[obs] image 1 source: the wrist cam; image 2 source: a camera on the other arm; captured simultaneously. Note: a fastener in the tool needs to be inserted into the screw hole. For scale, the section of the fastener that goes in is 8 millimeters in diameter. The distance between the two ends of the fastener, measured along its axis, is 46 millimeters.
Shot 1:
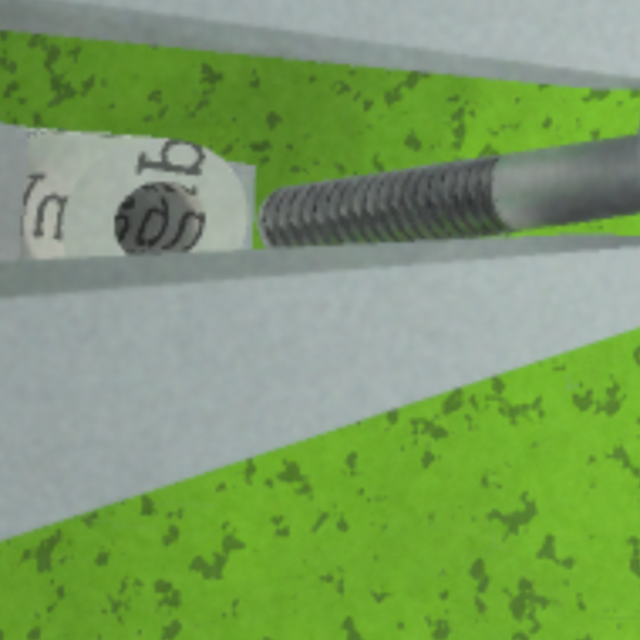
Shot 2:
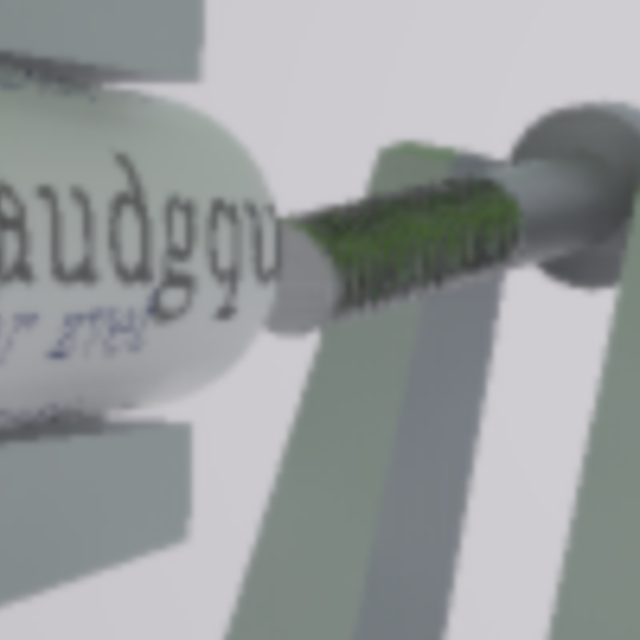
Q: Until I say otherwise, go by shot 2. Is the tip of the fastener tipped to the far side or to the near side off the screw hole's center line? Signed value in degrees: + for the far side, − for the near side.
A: 14

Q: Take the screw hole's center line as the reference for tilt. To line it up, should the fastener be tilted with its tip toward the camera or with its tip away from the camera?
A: Tilt it 14° with its tip toward the camera.

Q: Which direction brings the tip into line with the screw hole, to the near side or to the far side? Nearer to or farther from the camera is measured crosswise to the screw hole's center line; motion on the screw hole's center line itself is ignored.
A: far side

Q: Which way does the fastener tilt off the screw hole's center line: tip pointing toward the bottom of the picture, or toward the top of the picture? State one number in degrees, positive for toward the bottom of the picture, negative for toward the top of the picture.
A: 9

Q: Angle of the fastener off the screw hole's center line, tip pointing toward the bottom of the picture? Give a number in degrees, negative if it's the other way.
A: 9

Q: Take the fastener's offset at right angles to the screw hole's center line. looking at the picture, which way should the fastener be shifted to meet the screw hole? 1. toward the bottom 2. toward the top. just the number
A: 2

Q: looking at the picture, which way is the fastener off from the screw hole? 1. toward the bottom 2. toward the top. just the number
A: 1
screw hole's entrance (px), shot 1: x=161, y=222
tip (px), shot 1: x=288, y=226
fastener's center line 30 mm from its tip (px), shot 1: x=577, y=183
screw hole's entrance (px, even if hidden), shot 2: x=127, y=251
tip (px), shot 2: x=281, y=278
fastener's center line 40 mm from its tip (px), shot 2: x=583, y=198
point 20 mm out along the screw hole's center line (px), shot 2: x=272, y=254
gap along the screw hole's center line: 19.4 mm
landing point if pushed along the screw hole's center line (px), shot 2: x=142, y=279
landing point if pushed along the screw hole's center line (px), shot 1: x=147, y=211

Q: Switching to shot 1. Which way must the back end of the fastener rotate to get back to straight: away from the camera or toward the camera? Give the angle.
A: Toward the camera, 10°

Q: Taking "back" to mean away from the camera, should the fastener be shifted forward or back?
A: back

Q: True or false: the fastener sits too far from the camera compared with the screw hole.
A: False
